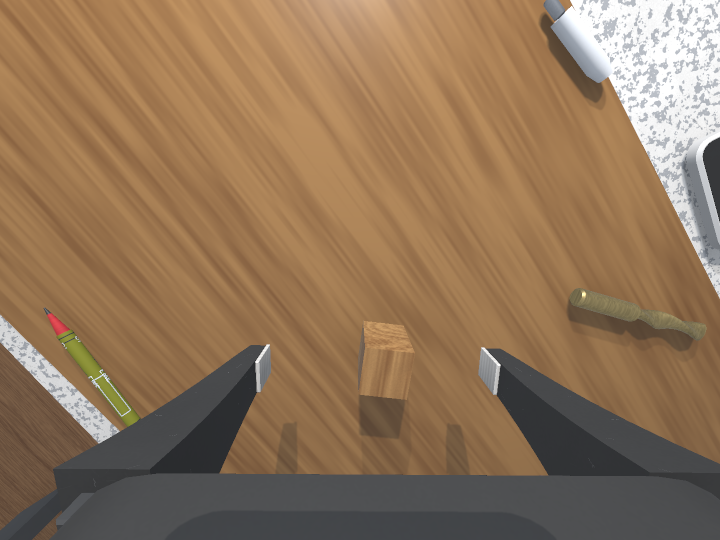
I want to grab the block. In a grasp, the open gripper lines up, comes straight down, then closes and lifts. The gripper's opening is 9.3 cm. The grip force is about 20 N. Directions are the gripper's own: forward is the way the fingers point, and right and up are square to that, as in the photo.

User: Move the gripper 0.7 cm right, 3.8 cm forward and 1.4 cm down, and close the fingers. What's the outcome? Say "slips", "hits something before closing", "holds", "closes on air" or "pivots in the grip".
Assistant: holds

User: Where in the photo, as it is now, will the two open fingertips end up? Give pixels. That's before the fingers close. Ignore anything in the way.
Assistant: (302, 348) and (462, 350)

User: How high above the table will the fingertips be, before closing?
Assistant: 1.8 cm
